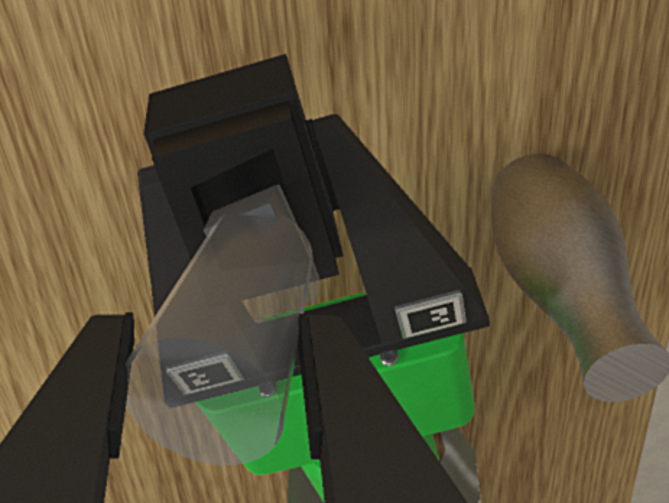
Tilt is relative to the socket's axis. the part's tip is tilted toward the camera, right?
yes
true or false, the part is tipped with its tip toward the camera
true
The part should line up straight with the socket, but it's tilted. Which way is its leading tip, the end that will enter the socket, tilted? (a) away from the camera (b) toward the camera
b
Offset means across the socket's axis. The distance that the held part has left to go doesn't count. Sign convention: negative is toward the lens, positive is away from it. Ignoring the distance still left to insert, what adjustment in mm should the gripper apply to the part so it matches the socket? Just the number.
-2
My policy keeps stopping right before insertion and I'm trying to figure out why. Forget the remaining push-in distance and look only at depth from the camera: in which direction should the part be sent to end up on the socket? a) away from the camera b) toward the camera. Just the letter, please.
b
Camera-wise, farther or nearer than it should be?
Farther
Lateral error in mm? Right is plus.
4 mm
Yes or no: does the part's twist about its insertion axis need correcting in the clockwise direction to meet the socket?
Yes
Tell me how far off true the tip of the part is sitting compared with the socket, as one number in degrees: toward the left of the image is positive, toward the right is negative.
-17°
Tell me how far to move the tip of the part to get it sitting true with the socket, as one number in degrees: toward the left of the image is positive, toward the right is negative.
17°
